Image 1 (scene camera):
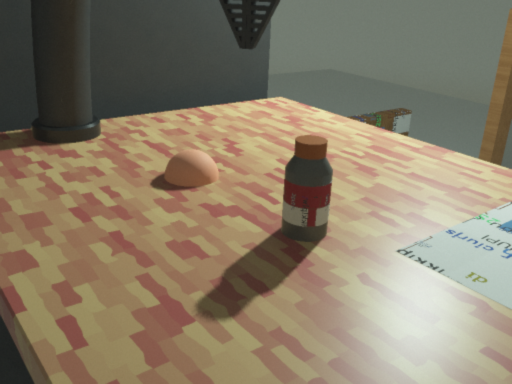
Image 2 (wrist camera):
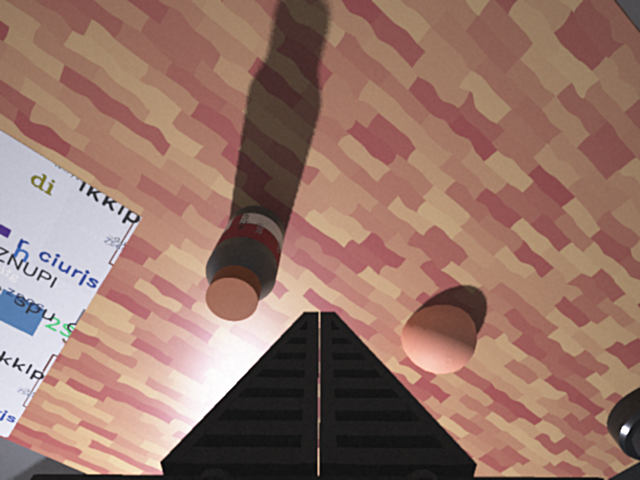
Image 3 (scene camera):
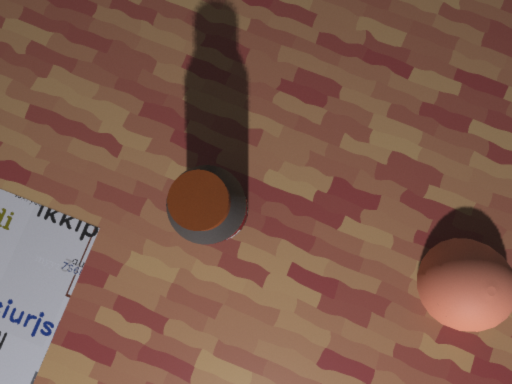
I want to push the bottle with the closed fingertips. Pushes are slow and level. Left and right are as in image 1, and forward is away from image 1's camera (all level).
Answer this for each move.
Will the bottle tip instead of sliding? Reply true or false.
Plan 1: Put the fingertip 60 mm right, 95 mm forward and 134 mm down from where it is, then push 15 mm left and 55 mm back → false
